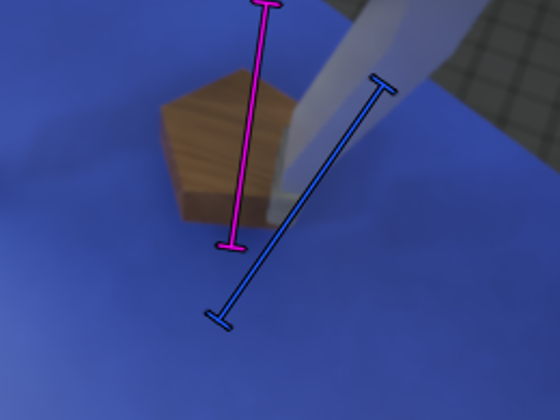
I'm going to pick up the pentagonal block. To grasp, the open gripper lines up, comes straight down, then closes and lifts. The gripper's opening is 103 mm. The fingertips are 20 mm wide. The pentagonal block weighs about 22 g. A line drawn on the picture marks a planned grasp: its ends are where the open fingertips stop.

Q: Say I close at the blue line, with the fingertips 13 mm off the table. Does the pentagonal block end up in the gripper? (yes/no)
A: yes
